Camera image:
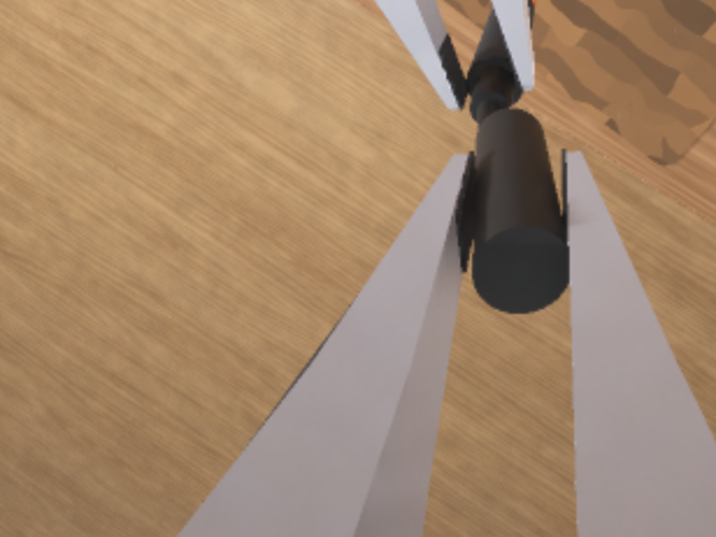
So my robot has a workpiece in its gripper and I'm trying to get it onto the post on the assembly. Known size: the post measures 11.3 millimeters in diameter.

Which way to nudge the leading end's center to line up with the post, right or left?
Left
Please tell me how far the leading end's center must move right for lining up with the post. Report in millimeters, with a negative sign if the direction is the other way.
-7
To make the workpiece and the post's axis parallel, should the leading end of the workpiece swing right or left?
Right
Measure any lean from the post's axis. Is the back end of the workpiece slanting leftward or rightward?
It slants rightward.
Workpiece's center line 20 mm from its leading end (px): (514, 185)
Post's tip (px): (484, 128)
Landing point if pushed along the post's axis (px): (513, 120)
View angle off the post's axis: 28.1°
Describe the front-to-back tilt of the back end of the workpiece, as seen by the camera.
Leaning toward the camera
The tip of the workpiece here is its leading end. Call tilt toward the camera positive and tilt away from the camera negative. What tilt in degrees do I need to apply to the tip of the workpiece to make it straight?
+3.5°
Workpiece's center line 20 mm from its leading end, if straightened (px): (502, 189)
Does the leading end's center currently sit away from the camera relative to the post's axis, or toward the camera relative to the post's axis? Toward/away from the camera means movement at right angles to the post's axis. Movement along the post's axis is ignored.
Toward
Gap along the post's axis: 9 mm
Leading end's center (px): (510, 139)
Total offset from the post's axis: 7 mm
